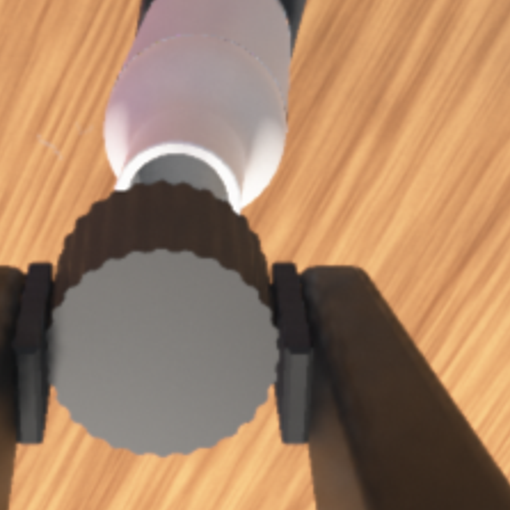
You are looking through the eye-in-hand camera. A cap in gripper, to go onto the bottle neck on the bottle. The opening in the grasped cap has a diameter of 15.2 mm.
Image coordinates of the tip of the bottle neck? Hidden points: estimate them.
(177, 202)
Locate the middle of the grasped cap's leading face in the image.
(162, 279)
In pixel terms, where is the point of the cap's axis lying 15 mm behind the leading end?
(162, 354)
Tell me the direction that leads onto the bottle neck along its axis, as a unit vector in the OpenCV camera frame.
[0.09, -0.41, 0.91]
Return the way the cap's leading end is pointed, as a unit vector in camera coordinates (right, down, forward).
[0.00, -0.45, 0.89]
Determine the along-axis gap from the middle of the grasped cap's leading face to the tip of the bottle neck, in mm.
17.3 mm
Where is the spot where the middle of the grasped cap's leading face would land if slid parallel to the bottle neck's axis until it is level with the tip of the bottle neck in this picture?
(177, 215)
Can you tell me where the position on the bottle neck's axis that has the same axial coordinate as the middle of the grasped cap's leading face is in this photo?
(162, 266)
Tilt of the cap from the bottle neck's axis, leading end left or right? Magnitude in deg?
Left, 6°
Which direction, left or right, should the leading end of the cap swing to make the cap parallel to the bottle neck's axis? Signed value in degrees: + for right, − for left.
+6
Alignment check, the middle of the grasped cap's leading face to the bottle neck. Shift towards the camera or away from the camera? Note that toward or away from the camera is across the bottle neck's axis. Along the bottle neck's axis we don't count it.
Towards
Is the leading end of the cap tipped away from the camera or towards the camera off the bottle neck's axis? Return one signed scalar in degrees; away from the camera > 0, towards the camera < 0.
-1
